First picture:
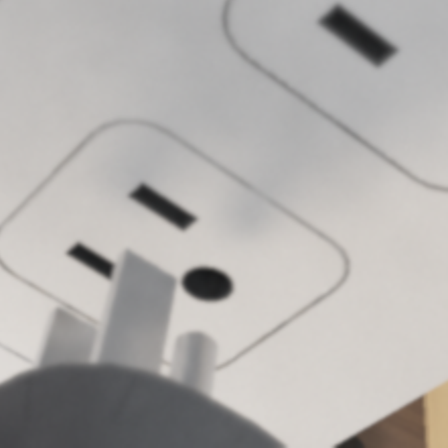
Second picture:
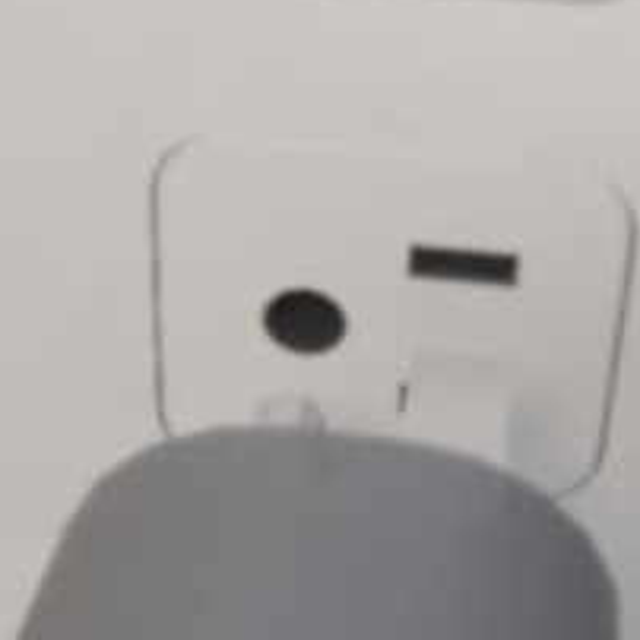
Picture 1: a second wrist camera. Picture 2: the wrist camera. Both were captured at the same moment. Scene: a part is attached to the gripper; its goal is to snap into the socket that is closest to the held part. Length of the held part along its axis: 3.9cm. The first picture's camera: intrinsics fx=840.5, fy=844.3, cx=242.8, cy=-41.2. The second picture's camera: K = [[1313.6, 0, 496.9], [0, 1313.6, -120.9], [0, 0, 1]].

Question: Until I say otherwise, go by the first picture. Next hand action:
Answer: Shift the part 0.8 mm farther from the camera. Then guide it straight in.
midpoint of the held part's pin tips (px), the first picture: (152, 315)
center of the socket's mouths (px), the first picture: (166, 259)
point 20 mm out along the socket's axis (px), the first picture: (129, 434)
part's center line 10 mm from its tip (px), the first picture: (133, 409)
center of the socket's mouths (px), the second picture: (386, 329)
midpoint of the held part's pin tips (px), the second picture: (378, 424)
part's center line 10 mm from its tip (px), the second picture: (354, 552)
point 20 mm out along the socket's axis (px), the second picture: (342, 574)
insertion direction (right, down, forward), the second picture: [0.05, -0.39, 0.92]
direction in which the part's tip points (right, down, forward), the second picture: [0.06, -0.38, 0.92]
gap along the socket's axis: 8.0 mm
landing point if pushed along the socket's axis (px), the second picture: (393, 337)
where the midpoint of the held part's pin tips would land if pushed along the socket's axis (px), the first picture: (166, 253)
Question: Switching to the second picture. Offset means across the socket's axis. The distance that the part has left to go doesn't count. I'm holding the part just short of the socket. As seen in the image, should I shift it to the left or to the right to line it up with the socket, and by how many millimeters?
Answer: To the left, 0.6 mm
